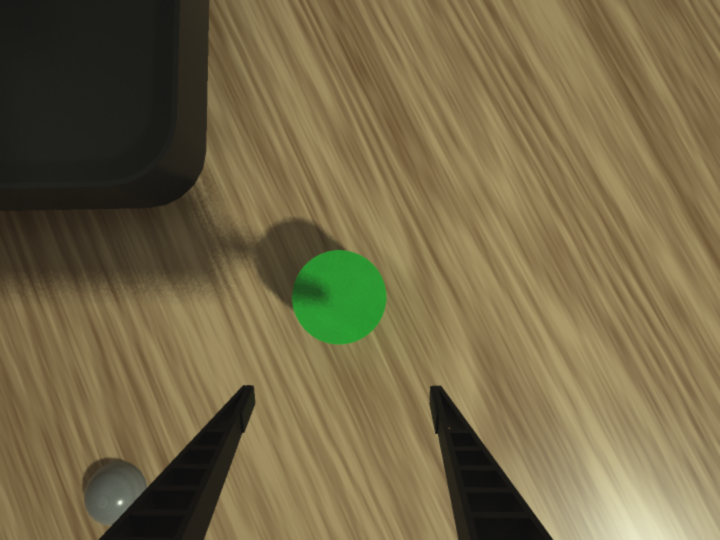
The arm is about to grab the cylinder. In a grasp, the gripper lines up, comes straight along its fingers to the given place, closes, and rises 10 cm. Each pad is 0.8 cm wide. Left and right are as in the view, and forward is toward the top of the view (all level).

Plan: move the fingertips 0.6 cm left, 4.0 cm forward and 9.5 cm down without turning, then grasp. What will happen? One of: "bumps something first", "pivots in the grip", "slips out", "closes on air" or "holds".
holds

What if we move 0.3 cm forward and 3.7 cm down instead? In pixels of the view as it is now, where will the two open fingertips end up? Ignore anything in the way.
(274, 375) and (419, 375)

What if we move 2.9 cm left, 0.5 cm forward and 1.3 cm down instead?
(190, 376) and (351, 377)

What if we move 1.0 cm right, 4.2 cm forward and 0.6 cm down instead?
(287, 279) and (451, 278)

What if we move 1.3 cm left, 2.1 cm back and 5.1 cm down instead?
(252, 425) and (389, 425)

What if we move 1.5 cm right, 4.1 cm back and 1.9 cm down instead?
(301, 494) and (464, 495)

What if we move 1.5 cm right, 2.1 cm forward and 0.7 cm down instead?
(299, 334) and (465, 334)

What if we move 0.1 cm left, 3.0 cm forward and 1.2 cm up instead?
(245, 310) and (428, 309)

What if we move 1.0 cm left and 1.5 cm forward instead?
(228, 352) and (401, 352)
